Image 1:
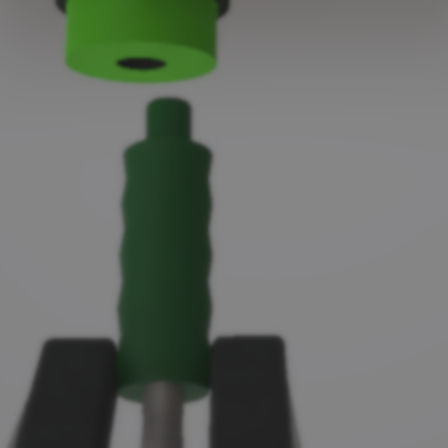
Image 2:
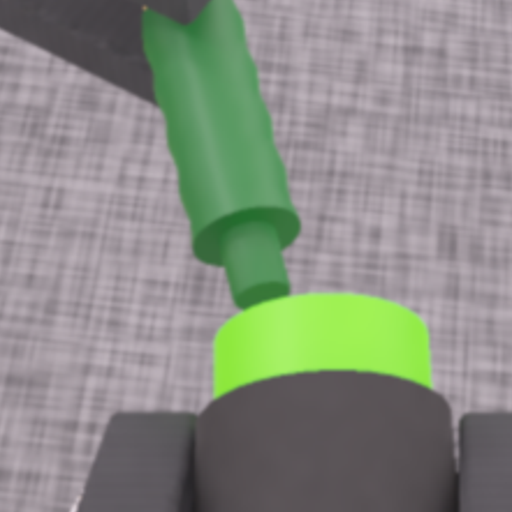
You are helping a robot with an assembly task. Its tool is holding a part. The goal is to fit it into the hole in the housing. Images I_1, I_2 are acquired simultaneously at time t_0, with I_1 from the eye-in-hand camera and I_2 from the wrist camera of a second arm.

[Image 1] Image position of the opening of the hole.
x=141, y=63
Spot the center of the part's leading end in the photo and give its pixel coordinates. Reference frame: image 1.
x=169, y=106
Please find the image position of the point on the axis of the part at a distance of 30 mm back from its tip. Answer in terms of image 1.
x=163, y=365
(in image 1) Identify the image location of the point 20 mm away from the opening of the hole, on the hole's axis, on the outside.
x=136, y=230
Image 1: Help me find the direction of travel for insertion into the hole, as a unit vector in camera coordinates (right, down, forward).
[0.00, -0.95, 0.31]
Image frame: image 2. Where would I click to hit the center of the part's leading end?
x=262, y=296
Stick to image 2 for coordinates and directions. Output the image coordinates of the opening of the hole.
x=321, y=342
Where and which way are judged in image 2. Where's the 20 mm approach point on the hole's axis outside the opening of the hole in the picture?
x=315, y=144
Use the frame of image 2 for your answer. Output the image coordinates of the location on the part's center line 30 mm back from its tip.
x=194, y=35
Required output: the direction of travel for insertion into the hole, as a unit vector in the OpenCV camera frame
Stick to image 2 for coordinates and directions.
[0.07, 0.80, -0.60]
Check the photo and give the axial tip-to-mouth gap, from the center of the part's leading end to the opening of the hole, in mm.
7 mm
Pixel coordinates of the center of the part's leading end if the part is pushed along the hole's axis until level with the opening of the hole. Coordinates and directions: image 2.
x=263, y=364
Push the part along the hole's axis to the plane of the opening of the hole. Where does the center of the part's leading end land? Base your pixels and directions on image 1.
x=170, y=51
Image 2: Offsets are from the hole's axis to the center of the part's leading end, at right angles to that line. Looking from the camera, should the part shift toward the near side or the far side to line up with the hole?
Near side
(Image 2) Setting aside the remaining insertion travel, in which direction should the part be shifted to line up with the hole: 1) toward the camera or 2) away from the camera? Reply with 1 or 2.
1
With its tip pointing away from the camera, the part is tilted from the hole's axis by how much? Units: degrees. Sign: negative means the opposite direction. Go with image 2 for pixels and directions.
-1
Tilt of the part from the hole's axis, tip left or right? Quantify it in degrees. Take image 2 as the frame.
Right, 12°
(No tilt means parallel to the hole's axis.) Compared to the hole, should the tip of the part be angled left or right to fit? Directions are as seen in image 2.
Left.
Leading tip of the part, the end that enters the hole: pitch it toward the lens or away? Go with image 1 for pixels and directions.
Toward the lens
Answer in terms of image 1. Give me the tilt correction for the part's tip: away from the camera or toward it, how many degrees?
Toward the camera, 13°
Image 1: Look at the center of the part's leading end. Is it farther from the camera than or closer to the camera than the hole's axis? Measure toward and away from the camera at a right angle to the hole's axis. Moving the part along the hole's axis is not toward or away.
Closer
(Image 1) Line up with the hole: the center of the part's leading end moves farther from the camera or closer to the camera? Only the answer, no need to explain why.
Farther
